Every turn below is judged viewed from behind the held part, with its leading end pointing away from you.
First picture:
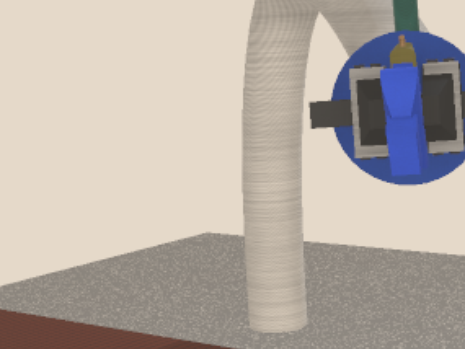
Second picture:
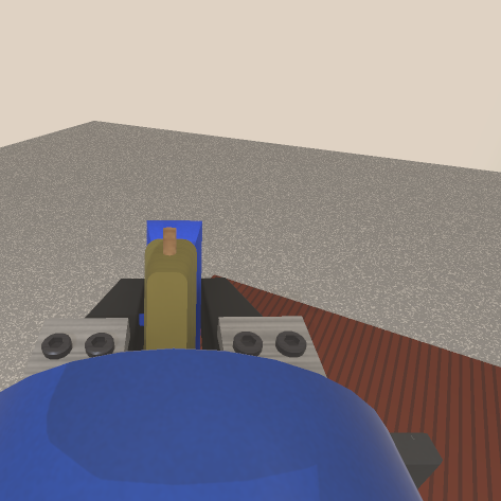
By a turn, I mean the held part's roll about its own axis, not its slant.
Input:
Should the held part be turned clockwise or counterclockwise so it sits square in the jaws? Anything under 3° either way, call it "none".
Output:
none
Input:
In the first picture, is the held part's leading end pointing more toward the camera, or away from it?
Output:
toward
